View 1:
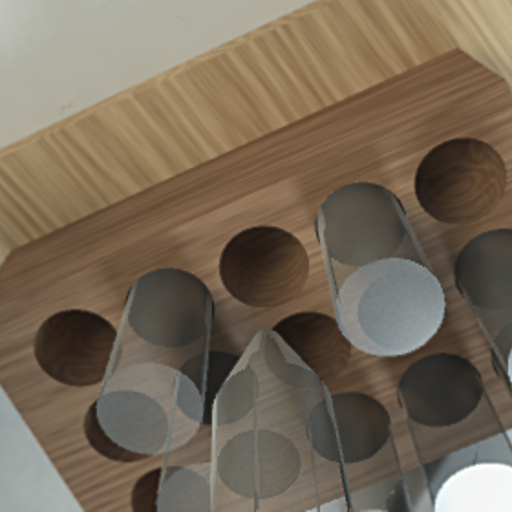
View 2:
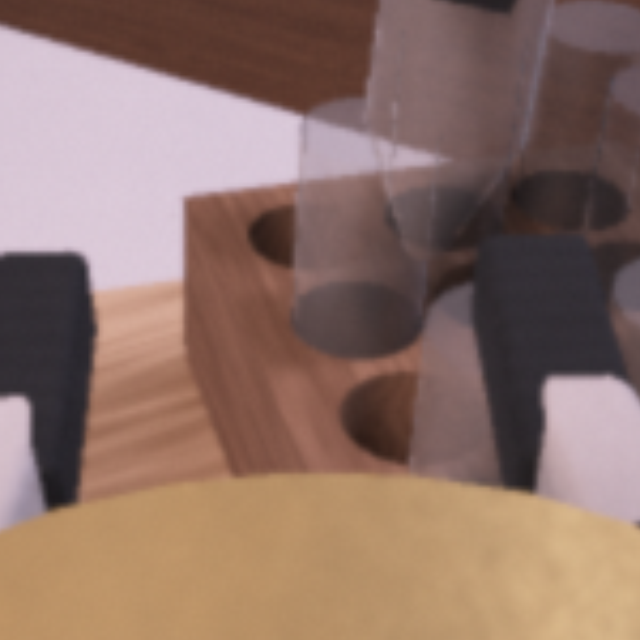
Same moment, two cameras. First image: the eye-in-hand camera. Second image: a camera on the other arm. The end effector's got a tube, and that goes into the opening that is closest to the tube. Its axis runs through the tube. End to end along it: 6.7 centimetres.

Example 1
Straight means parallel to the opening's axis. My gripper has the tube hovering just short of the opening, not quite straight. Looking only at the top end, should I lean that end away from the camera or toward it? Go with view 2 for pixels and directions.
Toward the camera.
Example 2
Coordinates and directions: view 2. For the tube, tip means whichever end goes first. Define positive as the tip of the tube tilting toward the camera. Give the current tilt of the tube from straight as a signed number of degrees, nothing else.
1.8
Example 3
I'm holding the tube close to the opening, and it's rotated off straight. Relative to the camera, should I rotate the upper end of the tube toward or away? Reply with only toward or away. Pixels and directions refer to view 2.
toward
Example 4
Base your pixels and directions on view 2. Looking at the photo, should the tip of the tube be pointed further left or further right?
It should be pointed further right.
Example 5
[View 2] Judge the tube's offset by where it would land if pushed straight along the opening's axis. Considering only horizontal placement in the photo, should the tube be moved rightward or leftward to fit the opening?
It should be moved rightward.
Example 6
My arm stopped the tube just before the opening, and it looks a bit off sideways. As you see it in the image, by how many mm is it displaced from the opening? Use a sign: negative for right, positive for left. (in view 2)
+0.9 mm
